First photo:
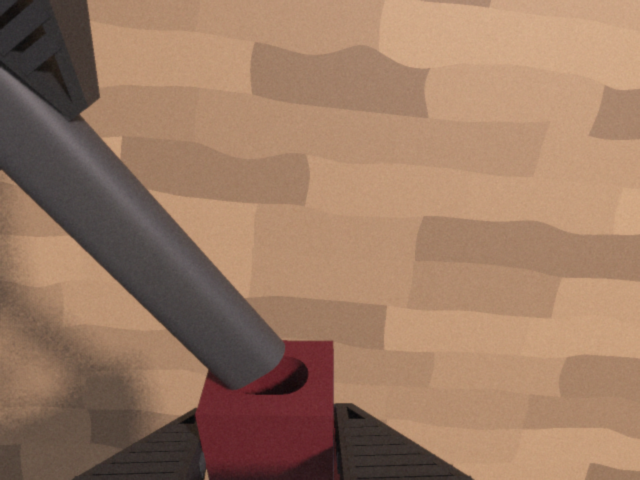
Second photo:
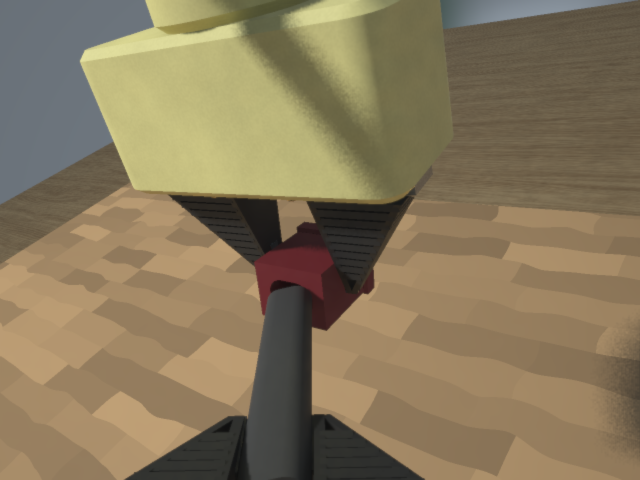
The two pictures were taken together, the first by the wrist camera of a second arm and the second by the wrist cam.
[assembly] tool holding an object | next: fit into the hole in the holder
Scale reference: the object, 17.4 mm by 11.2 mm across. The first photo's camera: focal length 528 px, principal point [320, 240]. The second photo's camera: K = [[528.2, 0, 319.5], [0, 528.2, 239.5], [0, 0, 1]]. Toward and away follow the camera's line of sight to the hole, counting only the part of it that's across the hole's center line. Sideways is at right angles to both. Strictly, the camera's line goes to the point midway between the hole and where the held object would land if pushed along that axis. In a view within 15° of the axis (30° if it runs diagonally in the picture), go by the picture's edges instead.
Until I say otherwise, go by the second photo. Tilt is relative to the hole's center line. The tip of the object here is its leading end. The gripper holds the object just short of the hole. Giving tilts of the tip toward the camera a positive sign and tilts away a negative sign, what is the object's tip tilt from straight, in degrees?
-24.9°
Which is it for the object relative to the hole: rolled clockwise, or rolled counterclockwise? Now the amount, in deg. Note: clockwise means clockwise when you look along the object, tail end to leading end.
counterclockwise, 8.8 deg
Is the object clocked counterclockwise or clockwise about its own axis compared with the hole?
counterclockwise
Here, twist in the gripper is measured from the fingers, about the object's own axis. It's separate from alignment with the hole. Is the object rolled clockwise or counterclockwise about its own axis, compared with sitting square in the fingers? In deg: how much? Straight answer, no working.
counterclockwise, 12.9 deg
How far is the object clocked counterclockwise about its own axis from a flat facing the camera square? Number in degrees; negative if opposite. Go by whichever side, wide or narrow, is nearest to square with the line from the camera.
19.2
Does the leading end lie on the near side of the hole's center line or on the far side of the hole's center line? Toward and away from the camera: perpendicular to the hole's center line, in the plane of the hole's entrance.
near side
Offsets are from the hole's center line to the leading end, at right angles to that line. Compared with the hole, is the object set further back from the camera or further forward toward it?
Further forward
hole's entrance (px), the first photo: [269, 374]
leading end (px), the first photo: [255, 364]
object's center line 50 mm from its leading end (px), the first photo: [104, 207]
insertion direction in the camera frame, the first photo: [0.02, 0.85, 0.52]
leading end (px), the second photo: [289, 300]
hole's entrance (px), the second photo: [289, 296]
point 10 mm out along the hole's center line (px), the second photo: [275, 308]
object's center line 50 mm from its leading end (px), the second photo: [282, 381]
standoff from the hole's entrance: 5 mm
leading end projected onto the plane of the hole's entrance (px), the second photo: [296, 294]
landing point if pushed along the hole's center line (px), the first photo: [256, 377]
